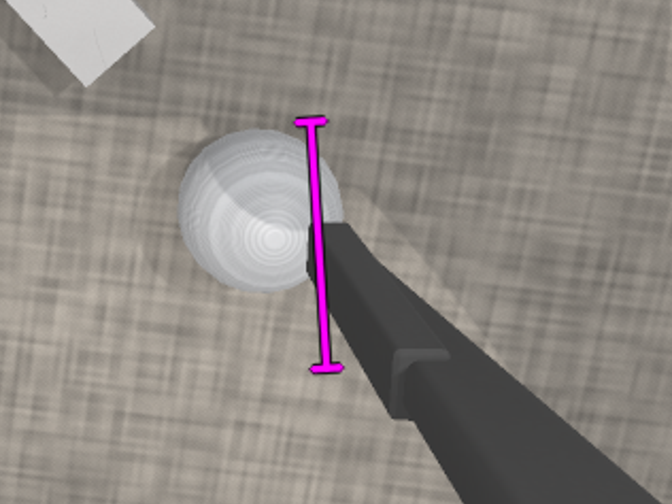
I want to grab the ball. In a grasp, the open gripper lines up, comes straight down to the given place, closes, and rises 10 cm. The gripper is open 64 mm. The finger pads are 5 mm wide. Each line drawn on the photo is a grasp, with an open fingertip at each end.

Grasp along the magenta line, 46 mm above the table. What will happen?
The fingers miss it, and close on air.
